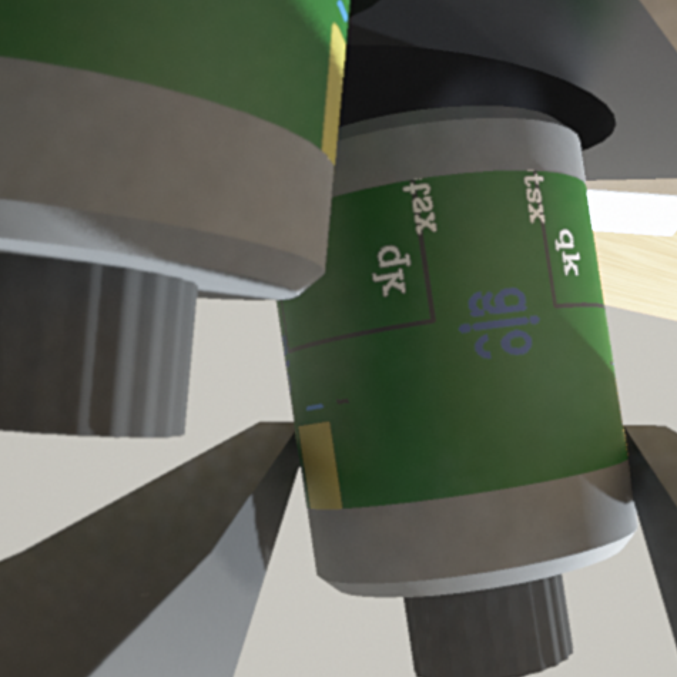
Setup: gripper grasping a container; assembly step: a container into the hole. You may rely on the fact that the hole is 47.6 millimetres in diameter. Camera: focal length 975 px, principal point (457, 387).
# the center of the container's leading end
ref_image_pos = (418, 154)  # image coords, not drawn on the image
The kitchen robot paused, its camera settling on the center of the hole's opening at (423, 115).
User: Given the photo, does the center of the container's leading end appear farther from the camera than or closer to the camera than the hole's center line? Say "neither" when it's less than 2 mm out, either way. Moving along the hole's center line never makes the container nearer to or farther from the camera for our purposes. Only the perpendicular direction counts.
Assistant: neither
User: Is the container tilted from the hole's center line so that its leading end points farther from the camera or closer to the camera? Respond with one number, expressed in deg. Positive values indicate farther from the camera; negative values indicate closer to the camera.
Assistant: 1.5
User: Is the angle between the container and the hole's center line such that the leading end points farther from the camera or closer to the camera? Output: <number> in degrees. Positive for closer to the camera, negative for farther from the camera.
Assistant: -1.5
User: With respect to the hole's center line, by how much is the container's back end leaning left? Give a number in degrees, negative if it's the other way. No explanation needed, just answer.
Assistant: -13.4
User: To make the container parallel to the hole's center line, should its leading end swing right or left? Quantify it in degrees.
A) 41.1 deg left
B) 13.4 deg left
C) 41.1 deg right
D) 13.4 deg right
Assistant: D
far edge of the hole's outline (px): (419, 159)
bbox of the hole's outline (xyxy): [228, 45, 615, 163]
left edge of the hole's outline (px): (230, 94)
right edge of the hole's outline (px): (611, 134)
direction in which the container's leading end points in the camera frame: [-0.15, -0.99, 0.02]
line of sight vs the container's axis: 75.3 deg
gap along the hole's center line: 5.2 mm
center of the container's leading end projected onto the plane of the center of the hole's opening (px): (421, 112)
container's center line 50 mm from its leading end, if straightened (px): (382, 559)
